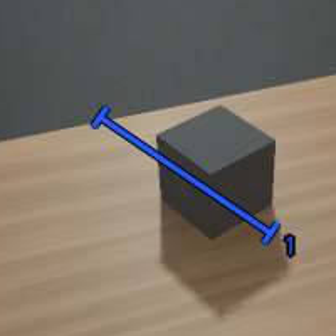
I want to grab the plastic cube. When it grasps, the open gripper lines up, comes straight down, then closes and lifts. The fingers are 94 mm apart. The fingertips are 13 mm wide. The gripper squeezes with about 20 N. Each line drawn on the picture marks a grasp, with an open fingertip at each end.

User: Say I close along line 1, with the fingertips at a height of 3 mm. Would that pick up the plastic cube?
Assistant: Yes.
